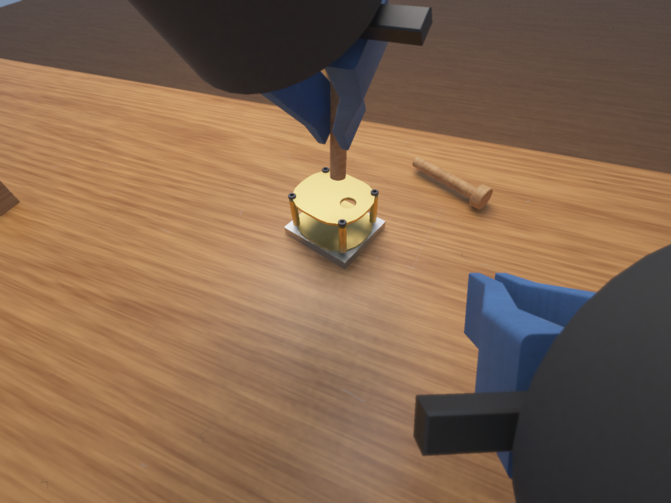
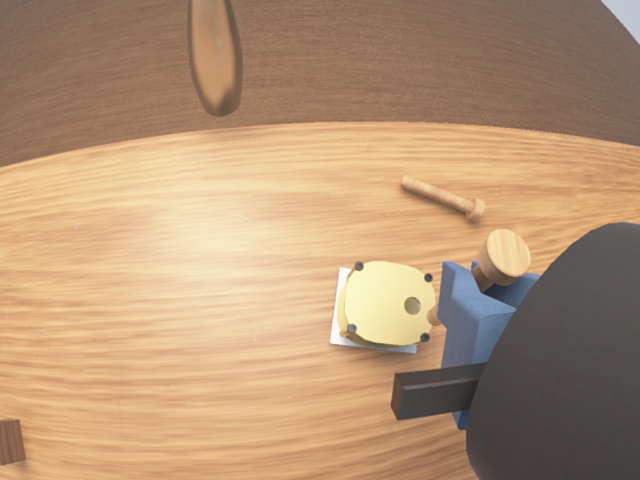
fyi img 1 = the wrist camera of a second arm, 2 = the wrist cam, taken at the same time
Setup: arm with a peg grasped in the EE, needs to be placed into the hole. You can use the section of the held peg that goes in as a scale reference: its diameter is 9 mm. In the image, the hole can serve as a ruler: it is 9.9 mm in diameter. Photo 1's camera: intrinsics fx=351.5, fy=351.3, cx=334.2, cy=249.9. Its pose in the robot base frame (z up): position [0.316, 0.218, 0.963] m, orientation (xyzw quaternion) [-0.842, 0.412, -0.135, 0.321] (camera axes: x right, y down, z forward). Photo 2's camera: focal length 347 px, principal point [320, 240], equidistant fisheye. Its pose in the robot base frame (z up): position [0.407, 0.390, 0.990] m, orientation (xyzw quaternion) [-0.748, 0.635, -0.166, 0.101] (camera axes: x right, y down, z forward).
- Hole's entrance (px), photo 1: [348, 202]
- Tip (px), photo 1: [337, 176]
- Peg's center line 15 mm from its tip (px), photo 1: [338, 151]
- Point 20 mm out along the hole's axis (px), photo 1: [347, 177]
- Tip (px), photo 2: [435, 317]
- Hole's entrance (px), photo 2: [412, 305]
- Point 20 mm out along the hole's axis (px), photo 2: [427, 298]
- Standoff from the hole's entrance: 27.9 mm
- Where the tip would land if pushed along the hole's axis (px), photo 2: [413, 325]
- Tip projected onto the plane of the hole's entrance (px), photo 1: [339, 213]
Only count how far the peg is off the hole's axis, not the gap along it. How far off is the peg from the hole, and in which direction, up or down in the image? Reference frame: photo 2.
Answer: 10.2 mm down
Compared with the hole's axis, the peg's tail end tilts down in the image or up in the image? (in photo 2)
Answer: Up
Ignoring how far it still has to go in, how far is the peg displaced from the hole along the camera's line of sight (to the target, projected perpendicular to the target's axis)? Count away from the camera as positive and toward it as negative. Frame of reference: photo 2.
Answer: -4.1 mm
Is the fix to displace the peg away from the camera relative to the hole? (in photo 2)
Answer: Yes
